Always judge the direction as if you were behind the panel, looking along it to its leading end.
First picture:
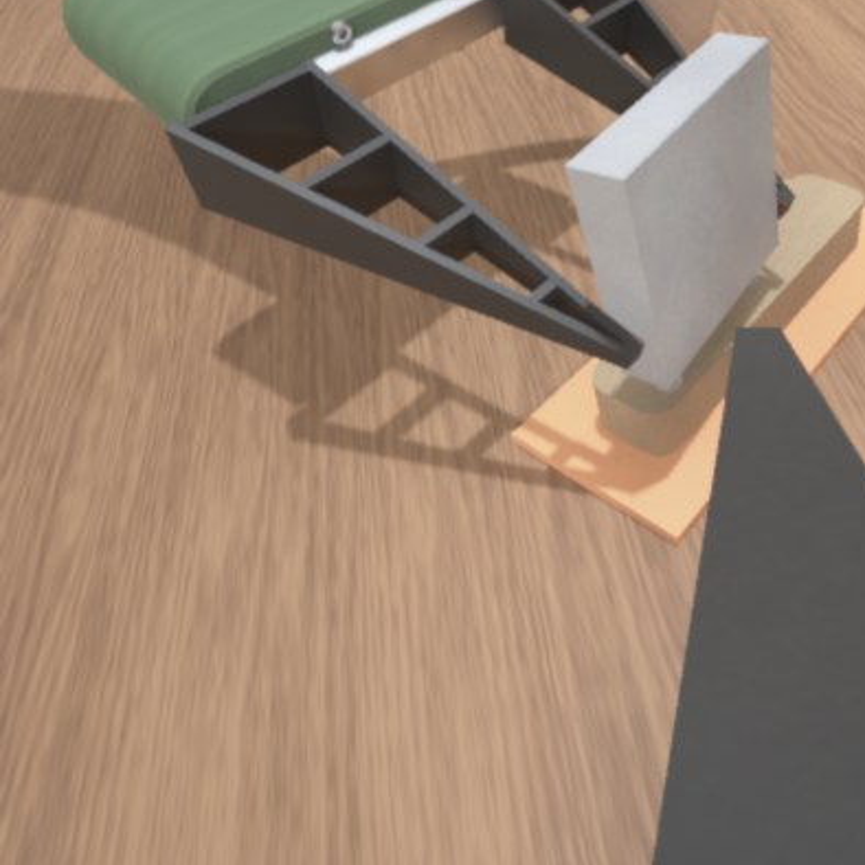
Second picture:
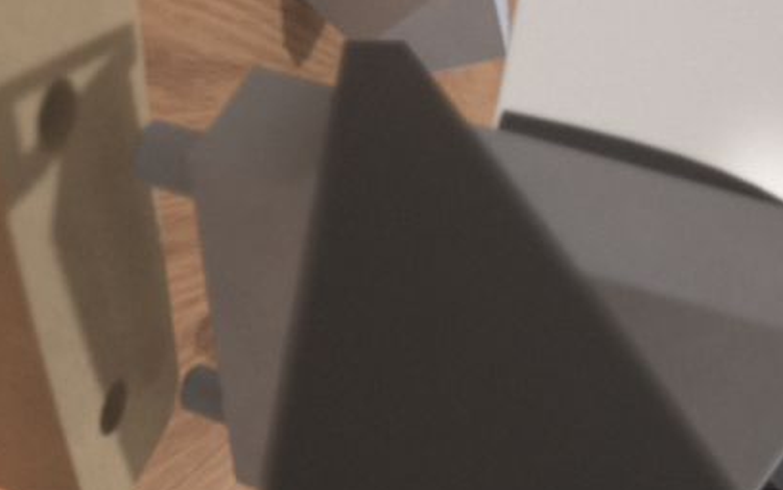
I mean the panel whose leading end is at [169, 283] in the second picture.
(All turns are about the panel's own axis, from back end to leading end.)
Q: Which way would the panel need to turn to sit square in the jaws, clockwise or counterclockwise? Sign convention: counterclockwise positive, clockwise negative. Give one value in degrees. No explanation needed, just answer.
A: -6
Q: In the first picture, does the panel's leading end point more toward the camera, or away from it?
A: Away
